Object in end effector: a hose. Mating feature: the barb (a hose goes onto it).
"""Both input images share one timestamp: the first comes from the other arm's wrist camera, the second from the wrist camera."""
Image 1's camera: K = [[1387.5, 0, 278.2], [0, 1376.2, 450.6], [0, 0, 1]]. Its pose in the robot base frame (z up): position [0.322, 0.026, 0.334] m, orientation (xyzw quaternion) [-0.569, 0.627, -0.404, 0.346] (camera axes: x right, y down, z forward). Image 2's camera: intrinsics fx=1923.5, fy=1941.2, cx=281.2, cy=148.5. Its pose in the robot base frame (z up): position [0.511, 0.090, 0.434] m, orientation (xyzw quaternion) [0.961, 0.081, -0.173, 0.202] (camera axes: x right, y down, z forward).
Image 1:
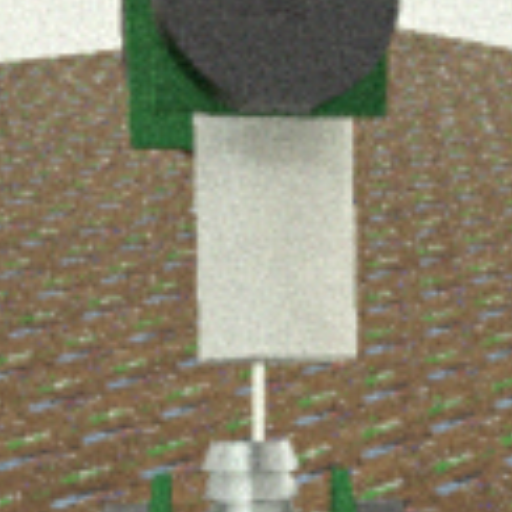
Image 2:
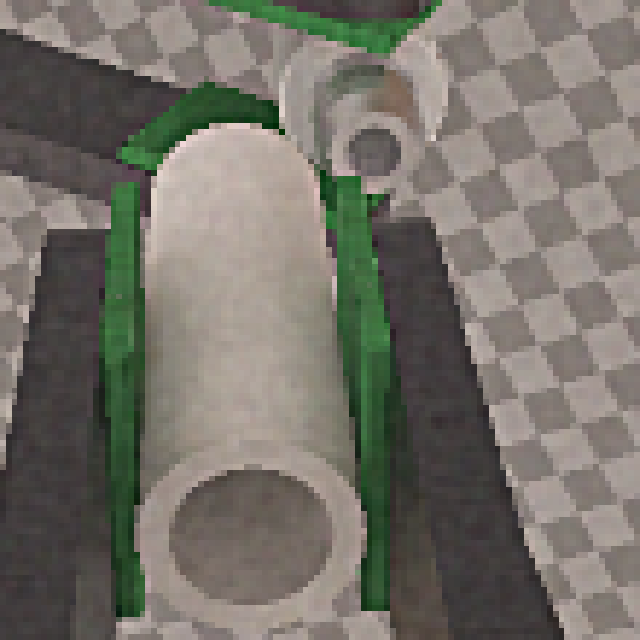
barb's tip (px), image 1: (250, 442)
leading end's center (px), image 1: (278, 361)
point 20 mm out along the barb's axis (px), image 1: (246, 264)
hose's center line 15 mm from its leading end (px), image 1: (275, 215)
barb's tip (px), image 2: (373, 153)
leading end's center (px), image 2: (235, 200)
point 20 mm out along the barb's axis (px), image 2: (392, 248)
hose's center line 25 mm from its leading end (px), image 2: (241, 335)
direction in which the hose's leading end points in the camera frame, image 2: [-0.04, -0.42, 0.91]
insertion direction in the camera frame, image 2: [-0.04, -0.42, 0.91]
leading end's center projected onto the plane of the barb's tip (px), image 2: (233, 161)
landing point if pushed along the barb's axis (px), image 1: (280, 445)
